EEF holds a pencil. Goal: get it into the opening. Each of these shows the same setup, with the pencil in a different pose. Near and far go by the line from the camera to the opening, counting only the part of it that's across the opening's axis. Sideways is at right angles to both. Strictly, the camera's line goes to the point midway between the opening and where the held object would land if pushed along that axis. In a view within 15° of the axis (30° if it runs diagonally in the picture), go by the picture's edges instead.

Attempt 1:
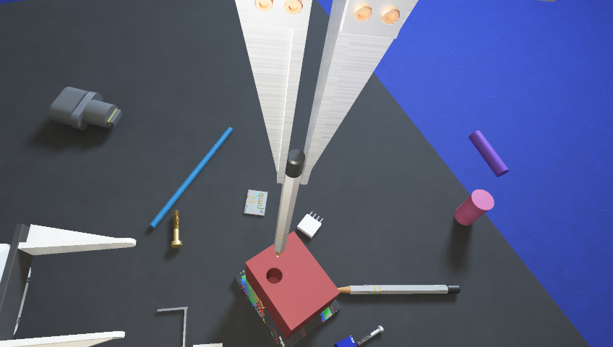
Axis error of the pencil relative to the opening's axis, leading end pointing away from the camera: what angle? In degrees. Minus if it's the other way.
0
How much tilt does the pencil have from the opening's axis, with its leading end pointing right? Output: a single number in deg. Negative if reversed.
0
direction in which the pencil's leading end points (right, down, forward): [-0.12, 0.52, 0.85]

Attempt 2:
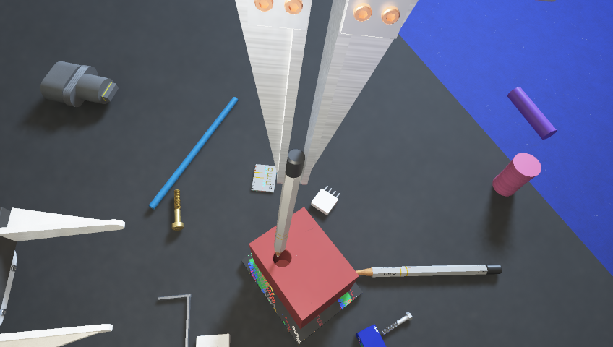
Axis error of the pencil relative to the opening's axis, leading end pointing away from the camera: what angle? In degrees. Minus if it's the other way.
-2
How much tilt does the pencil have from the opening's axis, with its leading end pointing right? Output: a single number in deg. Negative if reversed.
-5
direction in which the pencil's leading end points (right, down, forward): [-0.12, 0.52, 0.85]

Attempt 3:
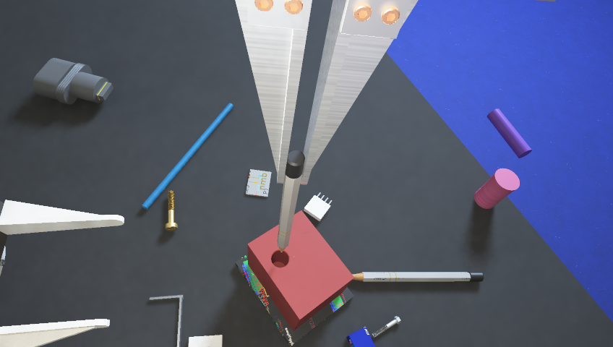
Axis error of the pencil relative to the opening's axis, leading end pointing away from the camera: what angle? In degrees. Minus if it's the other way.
2
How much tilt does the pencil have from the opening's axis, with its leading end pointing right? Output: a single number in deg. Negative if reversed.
1
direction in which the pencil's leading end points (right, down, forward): [-0.10, 0.49, 0.86]

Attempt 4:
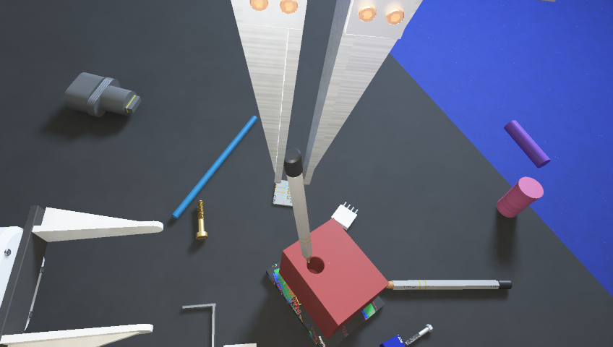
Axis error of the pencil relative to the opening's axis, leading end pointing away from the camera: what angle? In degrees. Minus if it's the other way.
4
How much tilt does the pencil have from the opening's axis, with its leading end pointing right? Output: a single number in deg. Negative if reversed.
10
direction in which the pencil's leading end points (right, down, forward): [0.06, 0.55, 0.83]

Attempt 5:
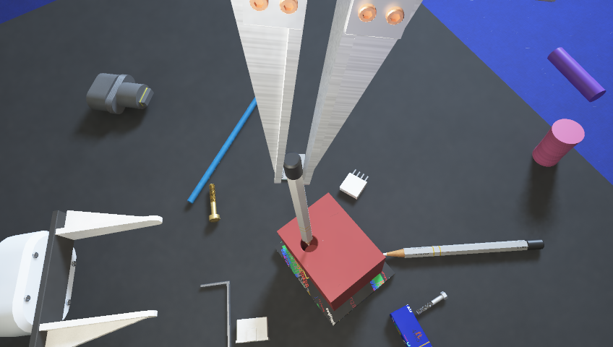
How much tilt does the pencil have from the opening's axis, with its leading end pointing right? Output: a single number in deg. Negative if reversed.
-3
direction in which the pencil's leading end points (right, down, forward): [0.06, 0.45, 0.89]

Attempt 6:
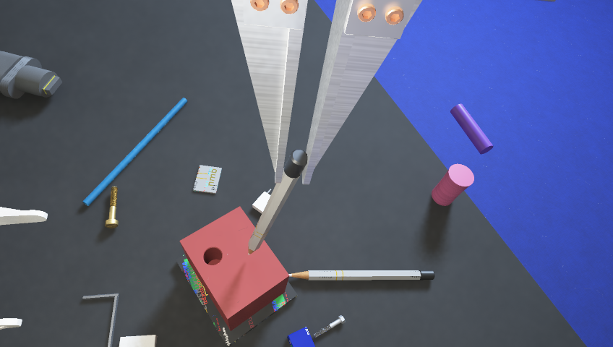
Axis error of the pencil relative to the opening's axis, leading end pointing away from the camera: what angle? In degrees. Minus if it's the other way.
2
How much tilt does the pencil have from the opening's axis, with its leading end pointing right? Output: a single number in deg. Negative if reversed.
-10
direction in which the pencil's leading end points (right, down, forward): [-0.29, 0.50, 0.81]

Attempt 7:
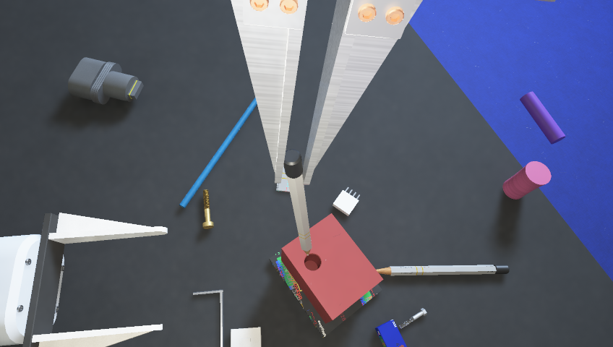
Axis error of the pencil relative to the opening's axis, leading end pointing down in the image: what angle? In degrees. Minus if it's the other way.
6
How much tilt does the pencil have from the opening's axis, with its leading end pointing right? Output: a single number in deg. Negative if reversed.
7
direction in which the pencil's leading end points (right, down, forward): [0.06, 0.51, 0.86]

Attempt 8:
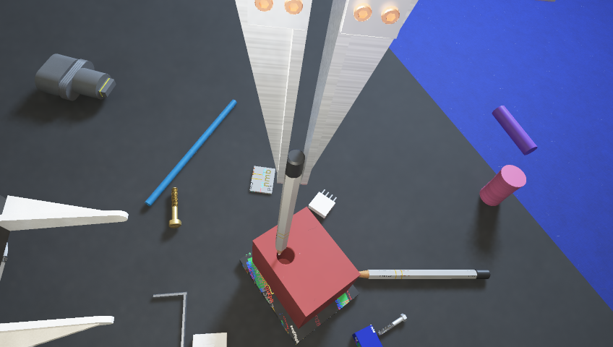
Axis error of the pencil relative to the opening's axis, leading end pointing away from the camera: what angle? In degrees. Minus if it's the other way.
1
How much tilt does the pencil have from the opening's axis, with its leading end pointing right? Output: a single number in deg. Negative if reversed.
0
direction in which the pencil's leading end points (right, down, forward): [-0.12, 0.51, 0.85]
